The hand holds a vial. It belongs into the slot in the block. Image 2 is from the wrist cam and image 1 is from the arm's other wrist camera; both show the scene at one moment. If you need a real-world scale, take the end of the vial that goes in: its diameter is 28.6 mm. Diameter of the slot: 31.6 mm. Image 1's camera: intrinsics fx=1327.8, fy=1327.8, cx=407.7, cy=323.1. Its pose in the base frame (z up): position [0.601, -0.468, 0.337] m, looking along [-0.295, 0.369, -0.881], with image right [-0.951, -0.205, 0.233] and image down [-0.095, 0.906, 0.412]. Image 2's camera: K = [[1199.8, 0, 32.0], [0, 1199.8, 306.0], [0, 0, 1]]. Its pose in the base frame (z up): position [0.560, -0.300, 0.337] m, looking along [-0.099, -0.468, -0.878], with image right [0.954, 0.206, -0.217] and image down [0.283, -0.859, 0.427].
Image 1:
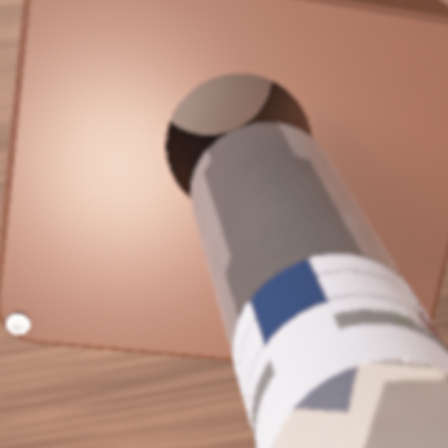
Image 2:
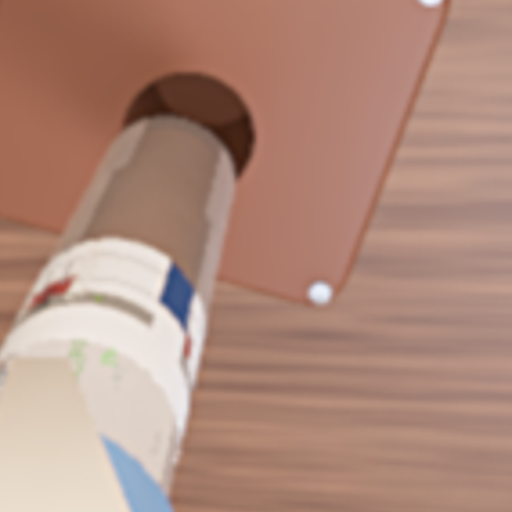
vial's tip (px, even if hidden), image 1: (264, 192)
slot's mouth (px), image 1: (239, 145)
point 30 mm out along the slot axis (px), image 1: (258, 191)
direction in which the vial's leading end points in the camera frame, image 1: [-0.24, -0.41, 0.88]
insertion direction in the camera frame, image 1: [-0.23, -0.41, 0.88]
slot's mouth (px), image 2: (187, 137)
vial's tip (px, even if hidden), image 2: (167, 180)
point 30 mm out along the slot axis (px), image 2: (173, 179)
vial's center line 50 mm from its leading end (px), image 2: (132, 274)
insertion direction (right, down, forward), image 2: [0.22, -0.43, 0.88]
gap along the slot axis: 3.10 cm
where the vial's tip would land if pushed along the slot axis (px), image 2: (182, 136)
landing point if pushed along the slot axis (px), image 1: (244, 145)
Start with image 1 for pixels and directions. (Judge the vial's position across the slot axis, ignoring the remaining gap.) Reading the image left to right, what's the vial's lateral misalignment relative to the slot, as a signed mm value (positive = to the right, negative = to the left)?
+1.1 mm
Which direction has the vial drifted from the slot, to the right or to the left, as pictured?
It has drifted to the right.
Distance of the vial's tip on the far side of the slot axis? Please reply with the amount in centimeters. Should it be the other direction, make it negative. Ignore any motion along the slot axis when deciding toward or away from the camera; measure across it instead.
0.04
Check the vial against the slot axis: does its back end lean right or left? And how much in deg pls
0°
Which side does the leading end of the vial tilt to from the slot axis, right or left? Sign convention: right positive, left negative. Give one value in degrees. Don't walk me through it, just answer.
0
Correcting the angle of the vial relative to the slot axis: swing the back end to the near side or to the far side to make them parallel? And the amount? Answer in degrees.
0°
